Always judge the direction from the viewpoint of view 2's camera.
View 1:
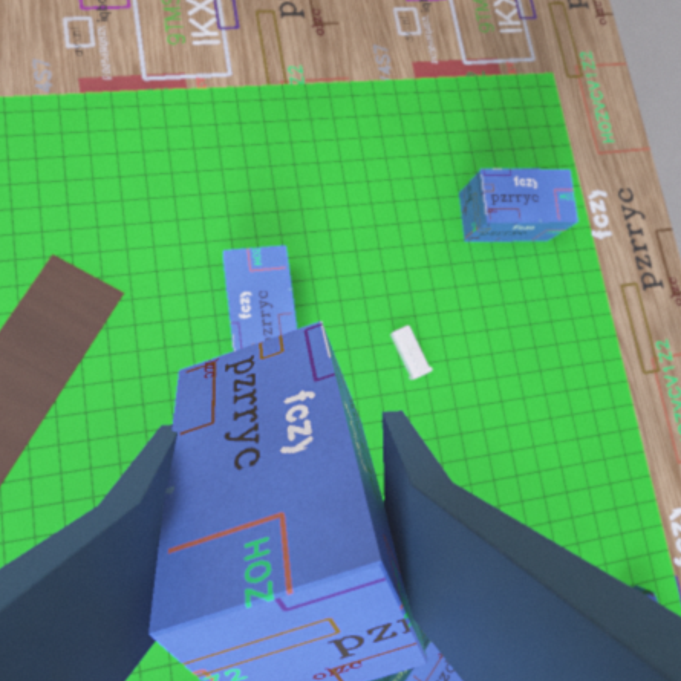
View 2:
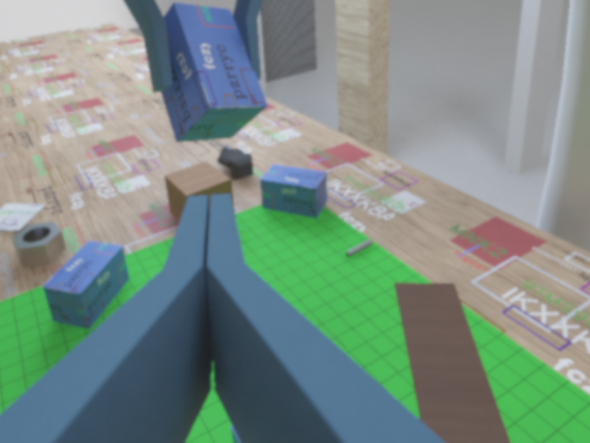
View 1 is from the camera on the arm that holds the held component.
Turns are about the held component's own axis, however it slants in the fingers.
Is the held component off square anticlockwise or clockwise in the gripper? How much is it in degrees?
16 degrees clockwise
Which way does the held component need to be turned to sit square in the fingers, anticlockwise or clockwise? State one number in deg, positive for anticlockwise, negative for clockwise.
16
